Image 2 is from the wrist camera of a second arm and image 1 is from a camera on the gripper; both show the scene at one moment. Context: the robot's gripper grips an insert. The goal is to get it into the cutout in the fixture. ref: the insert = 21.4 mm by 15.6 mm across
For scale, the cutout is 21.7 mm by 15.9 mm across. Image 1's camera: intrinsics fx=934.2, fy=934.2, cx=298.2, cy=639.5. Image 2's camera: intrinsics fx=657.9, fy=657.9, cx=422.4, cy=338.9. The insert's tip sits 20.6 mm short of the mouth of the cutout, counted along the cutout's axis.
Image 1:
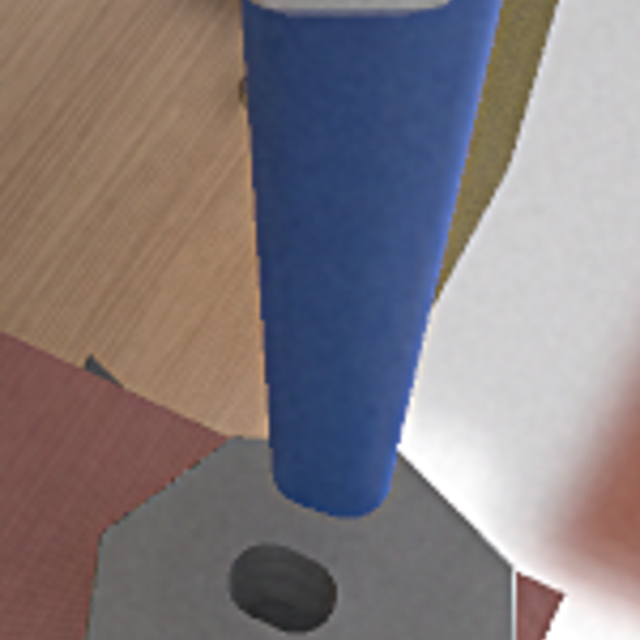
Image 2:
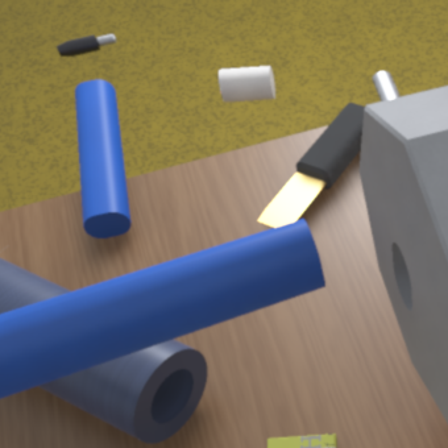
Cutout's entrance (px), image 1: (282, 587)
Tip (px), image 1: (331, 472)
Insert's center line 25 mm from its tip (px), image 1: (336, 401)
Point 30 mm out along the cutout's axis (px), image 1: (283, 520)
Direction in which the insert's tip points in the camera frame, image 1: [0.00, 0.25, 0.97]
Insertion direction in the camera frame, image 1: [-0.02, 0.31, 0.95]
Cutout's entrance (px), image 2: (402, 277)
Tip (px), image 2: (314, 253)
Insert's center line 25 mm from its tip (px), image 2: (227, 282)
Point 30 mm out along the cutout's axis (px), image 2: (297, 308)
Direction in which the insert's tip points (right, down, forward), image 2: [0.91, -0.34, 0.23]
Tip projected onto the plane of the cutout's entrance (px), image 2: (383, 234)
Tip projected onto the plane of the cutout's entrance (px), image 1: (325, 522)

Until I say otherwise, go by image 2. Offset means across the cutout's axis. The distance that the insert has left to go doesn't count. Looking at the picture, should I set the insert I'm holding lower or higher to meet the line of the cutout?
lower

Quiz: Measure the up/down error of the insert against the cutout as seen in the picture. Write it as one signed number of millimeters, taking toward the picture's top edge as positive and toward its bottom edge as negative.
+13.0 mm

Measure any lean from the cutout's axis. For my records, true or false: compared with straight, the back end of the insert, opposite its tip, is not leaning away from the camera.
True

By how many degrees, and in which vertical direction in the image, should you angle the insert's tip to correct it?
2.7° down

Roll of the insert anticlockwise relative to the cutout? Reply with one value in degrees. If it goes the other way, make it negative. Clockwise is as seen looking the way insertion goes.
+6.4

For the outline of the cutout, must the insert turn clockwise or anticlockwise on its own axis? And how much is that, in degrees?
6.4° clockwise

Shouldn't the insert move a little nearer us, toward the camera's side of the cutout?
Yes
